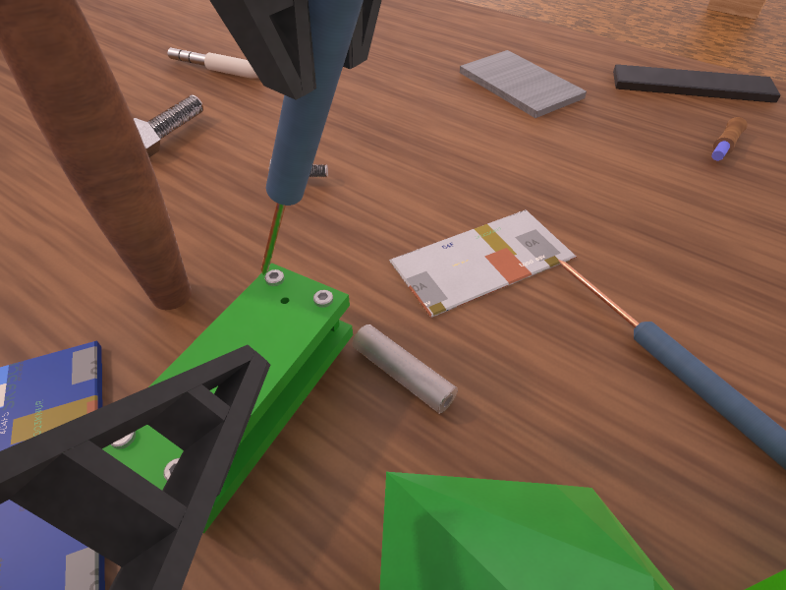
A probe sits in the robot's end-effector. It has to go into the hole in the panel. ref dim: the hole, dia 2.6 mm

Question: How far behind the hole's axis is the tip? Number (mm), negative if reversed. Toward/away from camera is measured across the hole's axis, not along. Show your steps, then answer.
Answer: Tip at (263, 274), hole at (284, 300)
Gap along the axis ≈ 9.6 mm
Pushed straight in, it lands at (269, 296)
Its miss has a component of 7.5 px away from the viewer
Scale that way ≈ 2.41 px/mm
Offset = 7.5 / 2.41 = 3.1 mm
Answer: 3.1
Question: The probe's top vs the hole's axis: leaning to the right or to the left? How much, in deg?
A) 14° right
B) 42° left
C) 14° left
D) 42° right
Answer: A
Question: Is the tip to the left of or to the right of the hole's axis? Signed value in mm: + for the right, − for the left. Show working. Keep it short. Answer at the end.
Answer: Tip at (263, 274), hole at (284, 300)
Gap along the axis ≈ 9.6 mm
Pushed straight in, it lands at (269, 296)
Its miss has a component of 13.8 px to the left
Scale that way ≈ 3.38 px/mm
Offset = 13.8 / 3.38 = 4.1 mm
Answer: -4.1
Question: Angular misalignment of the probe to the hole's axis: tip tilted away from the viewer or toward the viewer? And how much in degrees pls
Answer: 20° away
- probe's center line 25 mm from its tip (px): (275, 227)
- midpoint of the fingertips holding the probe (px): (317, 72)
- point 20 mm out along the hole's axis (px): (272, 252)
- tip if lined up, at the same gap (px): (279, 278)
